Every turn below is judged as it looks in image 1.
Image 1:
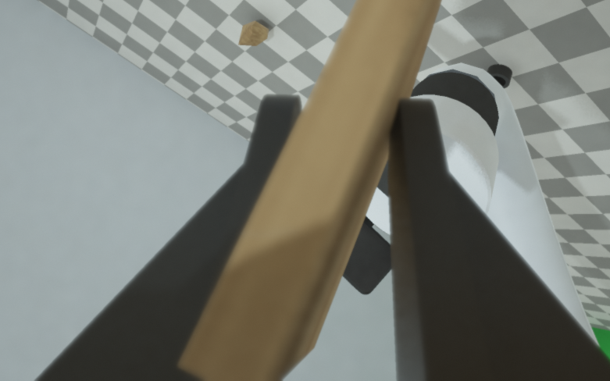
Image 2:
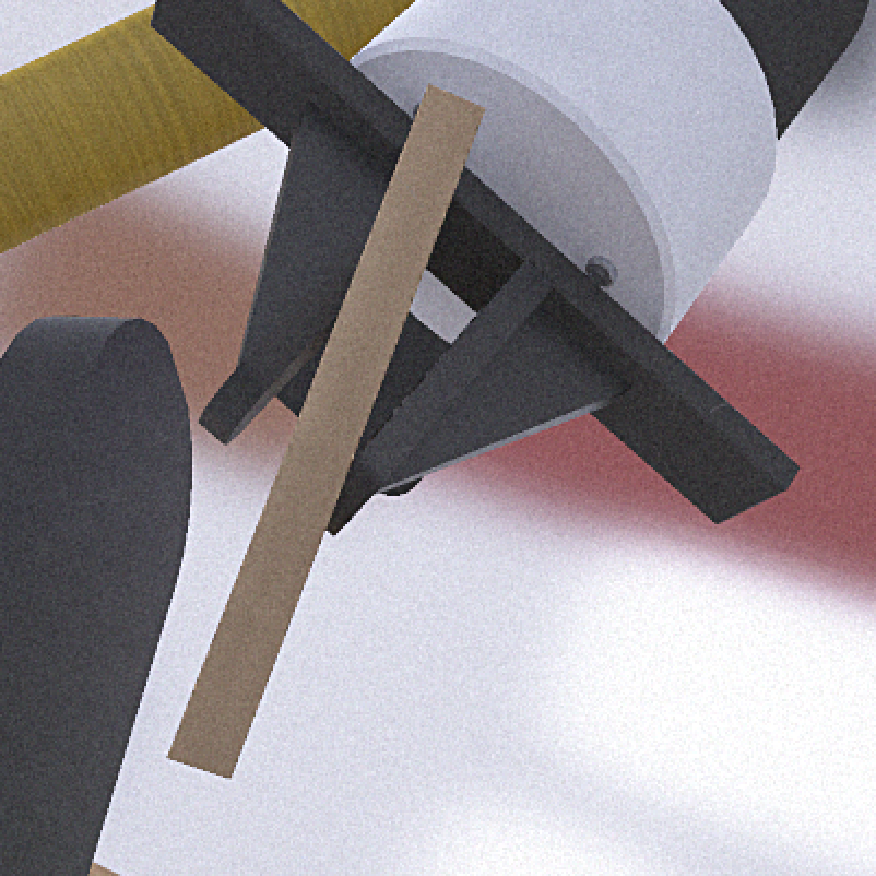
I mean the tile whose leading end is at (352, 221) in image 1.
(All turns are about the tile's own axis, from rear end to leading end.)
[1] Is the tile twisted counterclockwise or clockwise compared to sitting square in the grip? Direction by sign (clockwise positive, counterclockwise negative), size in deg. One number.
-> +20
